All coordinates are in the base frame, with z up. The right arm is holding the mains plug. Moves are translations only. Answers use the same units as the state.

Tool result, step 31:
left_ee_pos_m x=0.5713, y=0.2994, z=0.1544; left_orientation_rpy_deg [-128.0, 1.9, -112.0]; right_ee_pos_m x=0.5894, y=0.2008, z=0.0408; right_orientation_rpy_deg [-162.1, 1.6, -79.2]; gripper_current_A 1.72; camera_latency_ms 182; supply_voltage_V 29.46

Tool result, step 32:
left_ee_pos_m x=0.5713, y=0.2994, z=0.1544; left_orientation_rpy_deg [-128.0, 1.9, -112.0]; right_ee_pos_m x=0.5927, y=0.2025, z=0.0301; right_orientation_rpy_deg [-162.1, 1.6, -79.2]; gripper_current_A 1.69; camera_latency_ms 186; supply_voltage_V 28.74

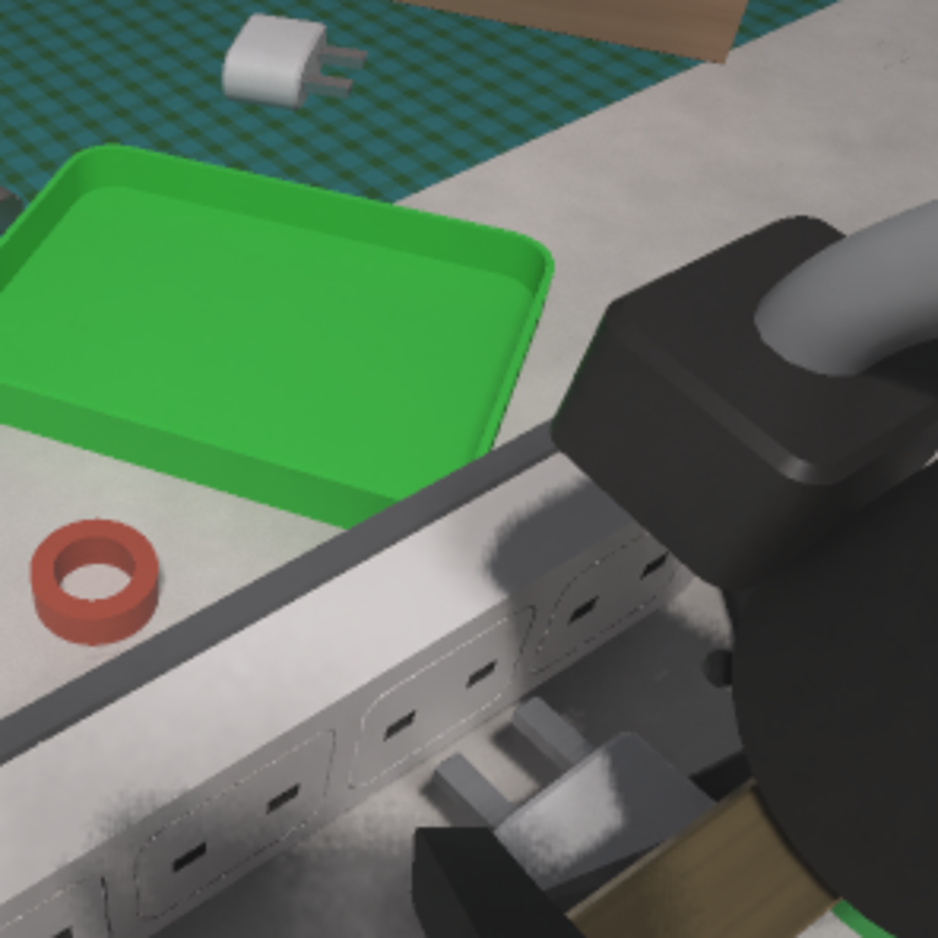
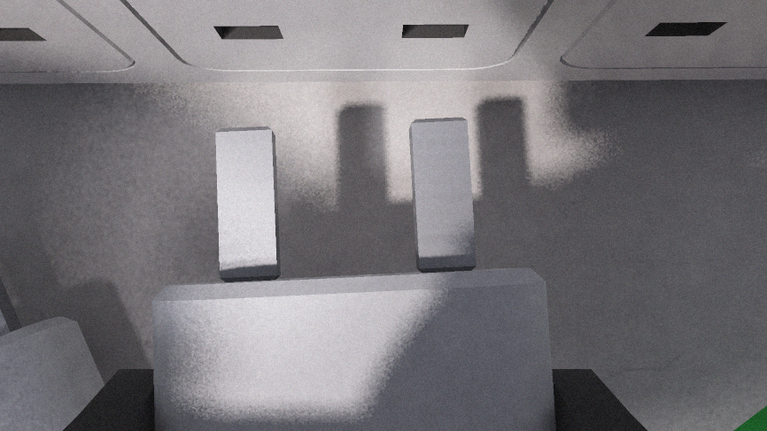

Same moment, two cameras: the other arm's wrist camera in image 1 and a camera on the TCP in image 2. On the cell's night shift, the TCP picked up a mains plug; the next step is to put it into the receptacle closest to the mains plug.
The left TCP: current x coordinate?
0.5713 m
